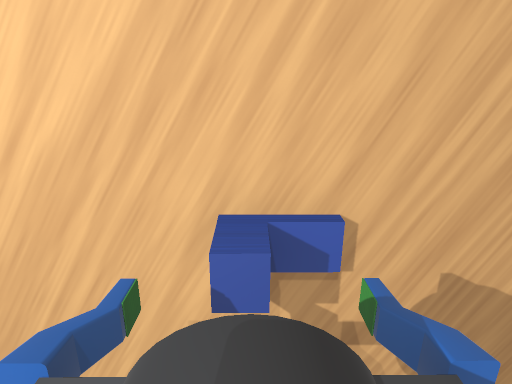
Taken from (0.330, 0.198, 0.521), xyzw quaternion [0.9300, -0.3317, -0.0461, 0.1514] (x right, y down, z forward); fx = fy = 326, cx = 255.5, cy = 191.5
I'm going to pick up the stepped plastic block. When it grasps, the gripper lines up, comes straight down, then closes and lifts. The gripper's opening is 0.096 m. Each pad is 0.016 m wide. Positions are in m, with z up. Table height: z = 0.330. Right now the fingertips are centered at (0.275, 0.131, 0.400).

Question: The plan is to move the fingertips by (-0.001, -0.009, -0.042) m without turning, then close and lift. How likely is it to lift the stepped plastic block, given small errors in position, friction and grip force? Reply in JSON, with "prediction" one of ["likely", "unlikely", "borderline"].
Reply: {"prediction": "likely"}
